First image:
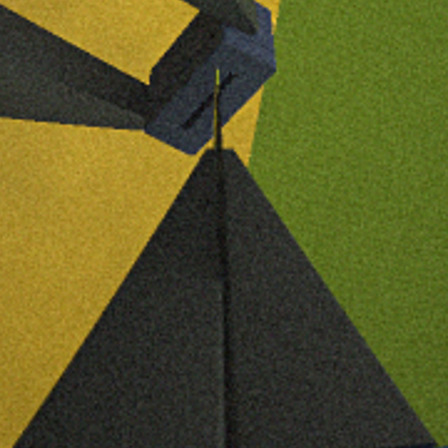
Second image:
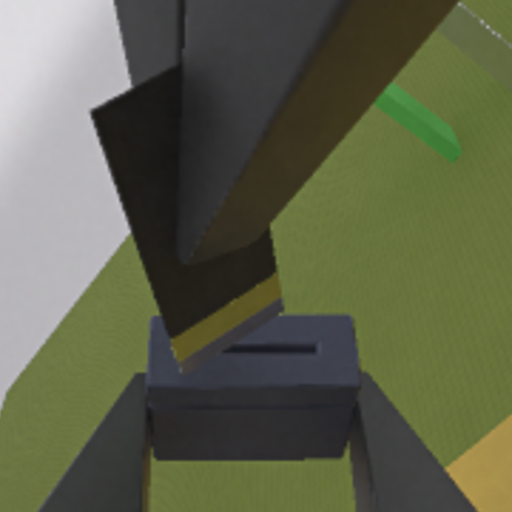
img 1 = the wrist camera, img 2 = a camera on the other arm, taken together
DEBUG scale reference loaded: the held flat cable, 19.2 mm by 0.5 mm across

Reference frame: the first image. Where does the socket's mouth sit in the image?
(207,103)
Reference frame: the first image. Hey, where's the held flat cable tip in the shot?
(215,99)
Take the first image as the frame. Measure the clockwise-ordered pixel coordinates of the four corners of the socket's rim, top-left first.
(230,72), (237,75), (185,131), (179,128)
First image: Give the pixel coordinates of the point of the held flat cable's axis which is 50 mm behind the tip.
(223,255)
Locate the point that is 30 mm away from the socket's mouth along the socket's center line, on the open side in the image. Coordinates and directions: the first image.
(205,203)
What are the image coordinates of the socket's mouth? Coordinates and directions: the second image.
(253,349)
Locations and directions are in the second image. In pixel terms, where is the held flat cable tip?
(234,342)
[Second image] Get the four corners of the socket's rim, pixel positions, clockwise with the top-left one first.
(188,345), (317,344), (318,352), (188,353)
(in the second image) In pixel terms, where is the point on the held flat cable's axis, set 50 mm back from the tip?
(171,95)
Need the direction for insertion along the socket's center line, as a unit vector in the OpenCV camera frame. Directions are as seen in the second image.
[0.00, 0.74, 0.68]
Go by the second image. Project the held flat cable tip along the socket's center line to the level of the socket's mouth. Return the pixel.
(233,349)
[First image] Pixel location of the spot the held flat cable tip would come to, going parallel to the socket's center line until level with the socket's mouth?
(215,94)
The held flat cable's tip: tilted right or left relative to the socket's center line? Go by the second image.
right
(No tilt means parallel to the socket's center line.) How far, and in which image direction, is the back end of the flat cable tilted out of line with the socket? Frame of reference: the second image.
9° to the left
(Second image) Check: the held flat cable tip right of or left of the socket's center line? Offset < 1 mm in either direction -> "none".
left
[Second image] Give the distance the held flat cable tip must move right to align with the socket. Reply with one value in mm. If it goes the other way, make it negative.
+3.1
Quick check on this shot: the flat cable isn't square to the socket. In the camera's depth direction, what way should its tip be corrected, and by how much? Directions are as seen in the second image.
Toward the camera, 5°
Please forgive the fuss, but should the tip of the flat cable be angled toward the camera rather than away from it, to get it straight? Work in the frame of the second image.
Yes
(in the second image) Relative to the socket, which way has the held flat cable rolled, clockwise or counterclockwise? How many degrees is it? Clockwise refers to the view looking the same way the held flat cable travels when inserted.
counterclockwise, 33°
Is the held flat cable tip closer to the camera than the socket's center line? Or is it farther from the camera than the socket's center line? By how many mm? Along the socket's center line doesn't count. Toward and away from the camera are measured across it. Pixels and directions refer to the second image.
closer, 0.2 mm
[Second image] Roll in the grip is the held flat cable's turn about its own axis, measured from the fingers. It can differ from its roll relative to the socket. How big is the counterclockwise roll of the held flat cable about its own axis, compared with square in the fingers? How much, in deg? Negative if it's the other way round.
0
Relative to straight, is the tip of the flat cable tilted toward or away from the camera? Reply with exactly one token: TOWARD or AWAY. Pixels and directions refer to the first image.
AWAY
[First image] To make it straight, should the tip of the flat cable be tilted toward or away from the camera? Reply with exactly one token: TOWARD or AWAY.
TOWARD
